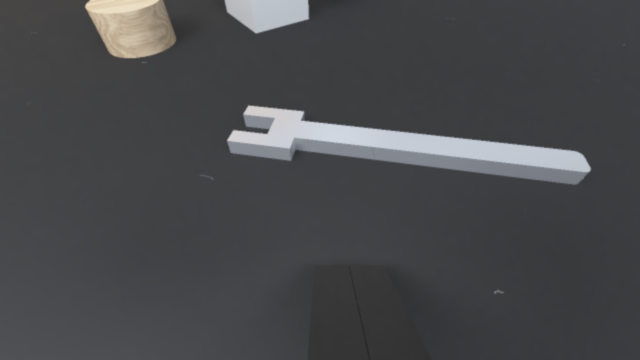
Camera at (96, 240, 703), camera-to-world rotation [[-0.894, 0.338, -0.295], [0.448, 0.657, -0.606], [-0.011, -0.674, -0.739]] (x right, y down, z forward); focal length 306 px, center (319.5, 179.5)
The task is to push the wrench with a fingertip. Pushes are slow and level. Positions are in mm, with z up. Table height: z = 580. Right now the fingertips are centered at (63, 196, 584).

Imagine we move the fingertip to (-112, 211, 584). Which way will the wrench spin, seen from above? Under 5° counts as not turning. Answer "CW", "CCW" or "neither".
neither
